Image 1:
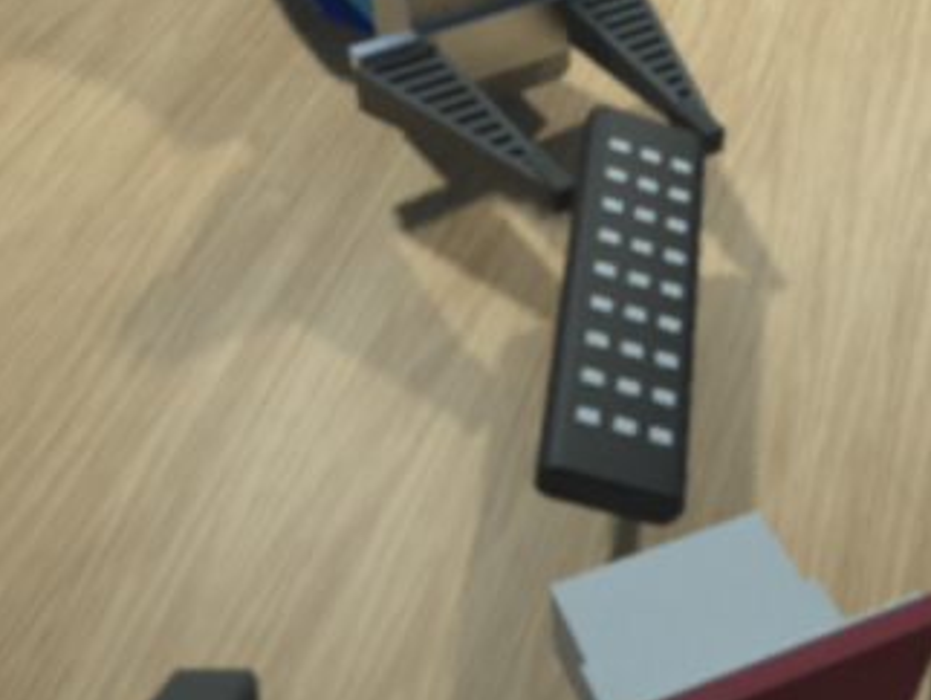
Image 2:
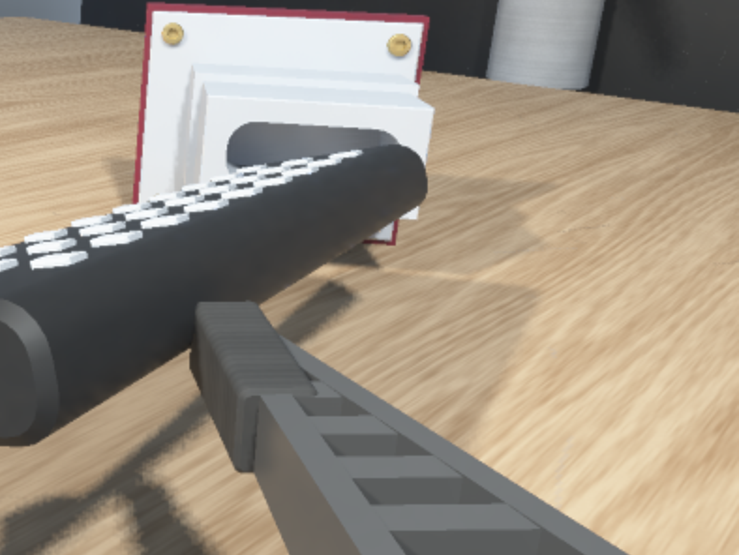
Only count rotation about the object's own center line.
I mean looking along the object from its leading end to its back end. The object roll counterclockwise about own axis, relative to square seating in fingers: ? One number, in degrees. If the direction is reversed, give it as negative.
-13

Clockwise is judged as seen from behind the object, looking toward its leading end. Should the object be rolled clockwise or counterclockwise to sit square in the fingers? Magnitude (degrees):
Clockwise, 13°

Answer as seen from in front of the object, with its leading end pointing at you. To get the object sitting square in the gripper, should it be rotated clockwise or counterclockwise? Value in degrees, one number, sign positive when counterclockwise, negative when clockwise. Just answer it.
13

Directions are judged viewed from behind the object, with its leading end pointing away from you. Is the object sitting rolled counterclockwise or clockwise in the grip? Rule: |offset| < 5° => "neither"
Counterclockwise
